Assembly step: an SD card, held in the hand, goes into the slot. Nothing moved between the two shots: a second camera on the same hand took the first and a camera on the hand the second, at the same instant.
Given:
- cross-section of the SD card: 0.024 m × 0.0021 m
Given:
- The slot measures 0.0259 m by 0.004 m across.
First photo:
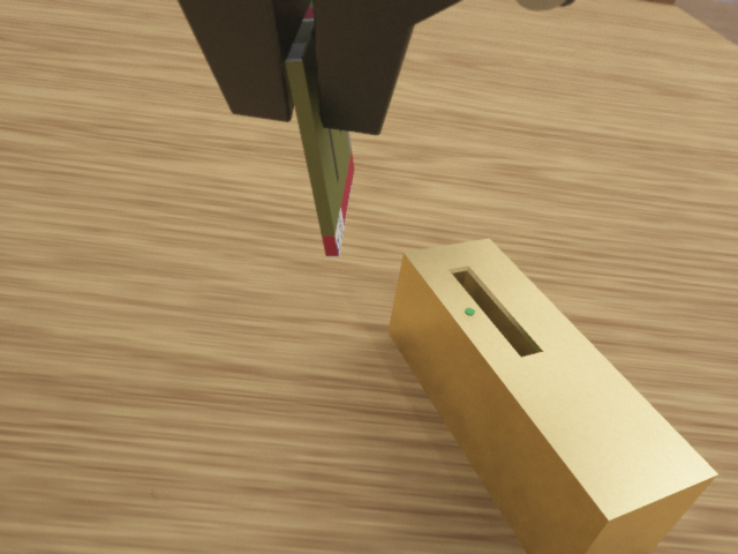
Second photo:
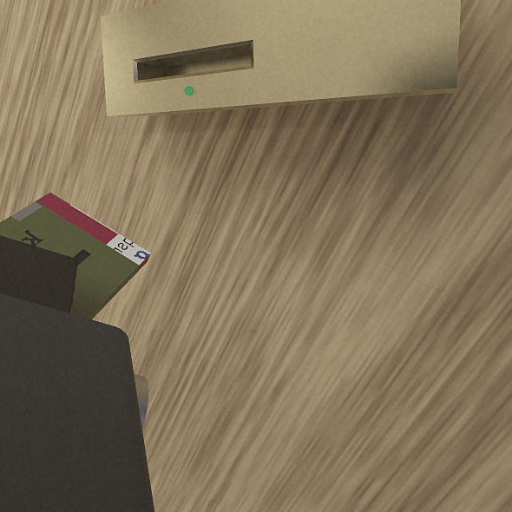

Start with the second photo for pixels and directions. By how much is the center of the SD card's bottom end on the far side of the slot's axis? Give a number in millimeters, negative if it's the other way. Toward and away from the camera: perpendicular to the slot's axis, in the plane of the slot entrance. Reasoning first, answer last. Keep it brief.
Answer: The second photo: leading end at [97, 224], slot at [188, 63]
The first photo: leading end at [341, 210], slot at [492, 307]
Let g be the gap along the axis, d the offset away from the second photo's camera, and s the offset downward in the second photo
s ≈ 30.0 mm
In the second photo it looks 10.5 mm out along the axis: 0.45 g + 0.84 d - 0.3 s = 10.5
In the first photo it looks 7.6 mm out along the axis: 0.79 g + 0.41 d - 0.45 s = 7.6
Solving: g = 20.3 mm, d = 12.3 mm
Final answer: 12.3
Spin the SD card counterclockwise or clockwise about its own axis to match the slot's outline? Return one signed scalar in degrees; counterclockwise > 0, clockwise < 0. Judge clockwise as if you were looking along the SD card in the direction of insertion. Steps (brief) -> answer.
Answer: Across its leading end, its midline runs from [50, 195] to [149, 256]
Matched to the slot, that would run from [51, 220] to [151, 229]
So it's rolled about 28° clockwise
Final answer: 28
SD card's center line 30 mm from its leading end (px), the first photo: [311, 35]
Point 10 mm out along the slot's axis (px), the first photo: [505, 268]
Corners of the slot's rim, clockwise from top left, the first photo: [452, 270], [467, 267], [538, 349], [521, 354]
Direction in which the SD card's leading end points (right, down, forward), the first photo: [0.11, 0.71, 0.70]
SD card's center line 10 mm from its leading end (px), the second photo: [65, 249]
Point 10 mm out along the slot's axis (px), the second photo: [164, 59]
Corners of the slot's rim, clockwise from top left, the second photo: [135, 62], [249, 43], [250, 65], [136, 80]
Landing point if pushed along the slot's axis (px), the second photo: [151, 206]
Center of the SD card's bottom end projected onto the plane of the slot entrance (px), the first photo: [331, 301]
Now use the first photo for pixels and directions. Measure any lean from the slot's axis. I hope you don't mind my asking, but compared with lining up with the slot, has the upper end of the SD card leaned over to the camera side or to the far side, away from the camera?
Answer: Camera side
